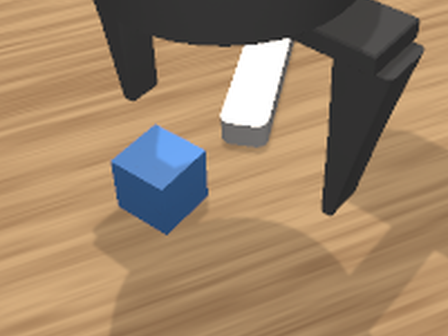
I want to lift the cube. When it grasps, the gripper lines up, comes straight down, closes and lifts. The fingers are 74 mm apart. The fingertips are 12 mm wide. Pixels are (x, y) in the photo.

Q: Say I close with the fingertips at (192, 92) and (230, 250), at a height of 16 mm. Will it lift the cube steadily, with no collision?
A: No
